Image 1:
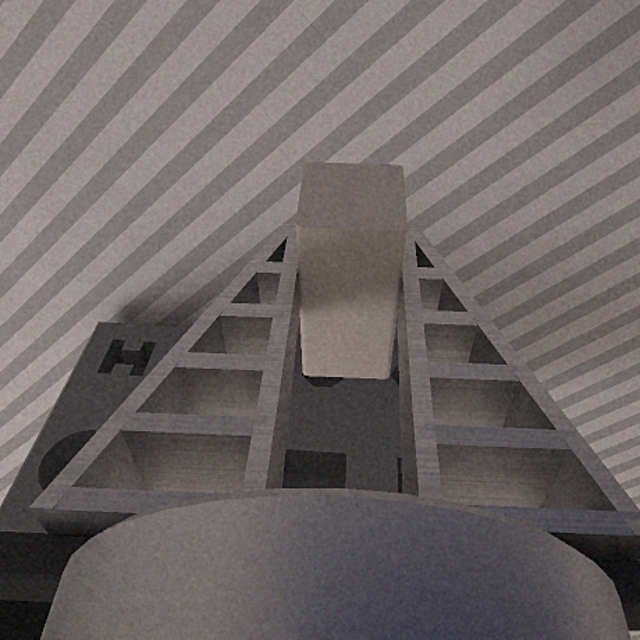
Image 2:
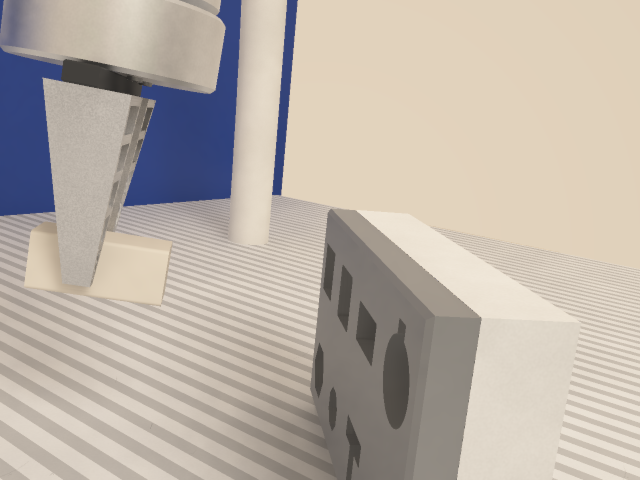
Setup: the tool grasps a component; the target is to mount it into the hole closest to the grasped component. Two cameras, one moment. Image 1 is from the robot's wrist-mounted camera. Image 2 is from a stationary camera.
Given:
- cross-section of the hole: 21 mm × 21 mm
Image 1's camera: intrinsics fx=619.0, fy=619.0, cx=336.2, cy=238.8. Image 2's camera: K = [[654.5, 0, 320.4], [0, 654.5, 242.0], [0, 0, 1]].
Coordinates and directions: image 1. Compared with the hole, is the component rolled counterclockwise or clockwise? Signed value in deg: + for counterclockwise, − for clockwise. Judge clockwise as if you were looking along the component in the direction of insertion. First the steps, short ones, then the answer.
Across its tip, its midline runs from [305, 340] to [389, 344]
Matched to the hole, that would run from [305, 339] to [389, 344]
So it's rolled about 1° counterclockwise
So: 1

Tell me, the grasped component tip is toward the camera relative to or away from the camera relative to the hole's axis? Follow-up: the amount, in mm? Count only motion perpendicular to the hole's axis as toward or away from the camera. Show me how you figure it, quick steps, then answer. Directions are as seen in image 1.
Image 1: tip at [347, 342], hole at [312, 480]
Image 2: tip at [166, 272], hole at [344, 297]
Let g be the gap along the axis, d the offset away from image 1's camera, and s the offset to the right in image 1
s ≈ 8.7 mm
In image 1 it looks 31.6 mm out along the axis: 0.53 g + 0.85 d - 0.03 s = 31.6
In image 2 it looks 66.5 mm out along the axis: 0.98 g + 0.05 d + 0.2 s = 66.5
Solving: g = 66.3 mm, d = -3.8 mm
So: Toward, 3.8 mm

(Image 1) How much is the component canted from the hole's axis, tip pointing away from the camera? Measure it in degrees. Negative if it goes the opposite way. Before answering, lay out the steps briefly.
Tip at [347, 342]
30 mm back along its center line: [350, 254]
If it were straight, that would be at [352, 246]
The difference has a component of 8.4 px toward the camera
At about 2.83 px/mm, that's 8.4 / 2.83 = 3.0 mm
Its rear end leans asin(3.0 / 30) = 6° that way, so its tip points away from the camera
So: 6

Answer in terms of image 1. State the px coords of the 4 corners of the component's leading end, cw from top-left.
[308, 309], [388, 312], [390, 379], [302, 375]

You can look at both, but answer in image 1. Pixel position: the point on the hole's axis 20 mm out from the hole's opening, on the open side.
[312, 441]

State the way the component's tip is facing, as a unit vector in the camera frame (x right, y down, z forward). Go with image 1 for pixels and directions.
[-0.01, 0.74, 0.68]

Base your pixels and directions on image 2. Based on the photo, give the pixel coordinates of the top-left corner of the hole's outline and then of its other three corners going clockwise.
[342, 263], [352, 278], [346, 333], [337, 314]

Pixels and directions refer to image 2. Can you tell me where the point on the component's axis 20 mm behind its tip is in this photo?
[111, 264]

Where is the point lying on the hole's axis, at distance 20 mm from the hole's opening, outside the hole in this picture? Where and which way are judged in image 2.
[291, 294]

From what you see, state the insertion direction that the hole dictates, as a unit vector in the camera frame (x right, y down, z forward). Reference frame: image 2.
[0.98, 0.06, 0.16]

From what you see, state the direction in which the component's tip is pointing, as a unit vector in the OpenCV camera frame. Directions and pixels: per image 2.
[0.97, 0.16, 0.19]

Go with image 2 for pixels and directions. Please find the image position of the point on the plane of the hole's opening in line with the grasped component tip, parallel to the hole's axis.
[341, 282]

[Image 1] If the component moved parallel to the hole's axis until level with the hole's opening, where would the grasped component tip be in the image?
[339, 491]

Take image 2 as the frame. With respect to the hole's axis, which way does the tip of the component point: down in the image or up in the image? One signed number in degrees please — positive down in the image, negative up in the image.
5
